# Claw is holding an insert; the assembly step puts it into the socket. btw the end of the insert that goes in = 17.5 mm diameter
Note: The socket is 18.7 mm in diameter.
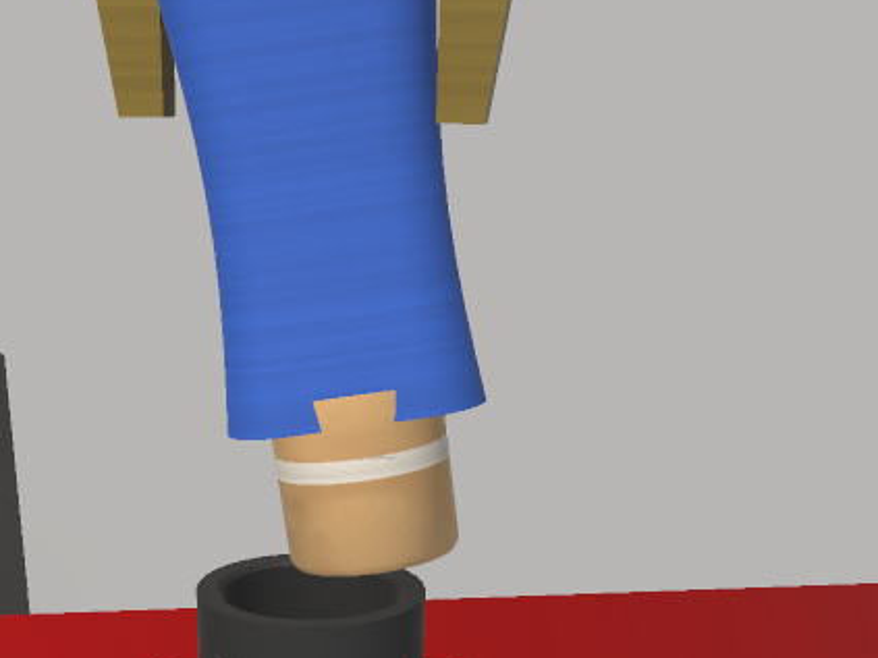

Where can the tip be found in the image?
(375, 553)
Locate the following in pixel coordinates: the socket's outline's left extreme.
(221, 586)
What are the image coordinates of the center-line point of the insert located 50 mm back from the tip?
(304, 35)
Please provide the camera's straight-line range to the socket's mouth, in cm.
16.2 cm
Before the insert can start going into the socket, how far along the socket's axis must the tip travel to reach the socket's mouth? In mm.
4 mm
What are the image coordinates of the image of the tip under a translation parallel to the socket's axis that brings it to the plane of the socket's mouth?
(374, 591)
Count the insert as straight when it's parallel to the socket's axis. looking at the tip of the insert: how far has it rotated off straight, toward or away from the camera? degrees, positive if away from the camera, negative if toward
-4°
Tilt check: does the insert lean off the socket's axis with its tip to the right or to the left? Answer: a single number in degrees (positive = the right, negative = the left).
8
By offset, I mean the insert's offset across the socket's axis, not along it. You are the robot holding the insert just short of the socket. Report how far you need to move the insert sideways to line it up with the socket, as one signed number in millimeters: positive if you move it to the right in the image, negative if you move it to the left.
-7 mm
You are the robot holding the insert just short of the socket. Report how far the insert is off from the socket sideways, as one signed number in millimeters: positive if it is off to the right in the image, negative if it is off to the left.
+7 mm
